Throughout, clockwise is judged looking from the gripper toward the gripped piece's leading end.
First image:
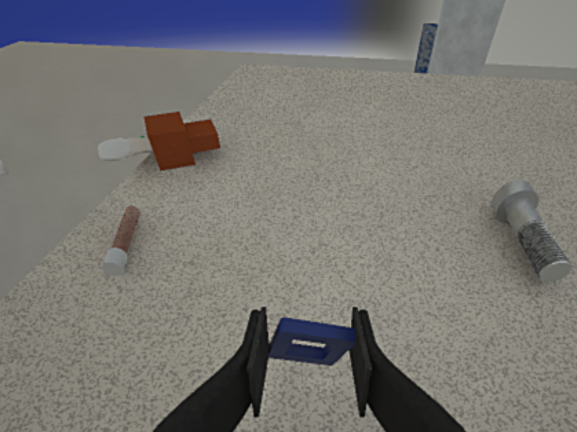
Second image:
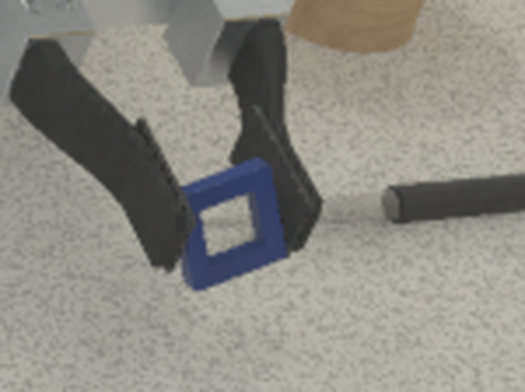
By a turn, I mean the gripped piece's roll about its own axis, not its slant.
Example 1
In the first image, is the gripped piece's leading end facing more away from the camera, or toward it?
away
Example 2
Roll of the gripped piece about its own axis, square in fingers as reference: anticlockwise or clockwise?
clockwise
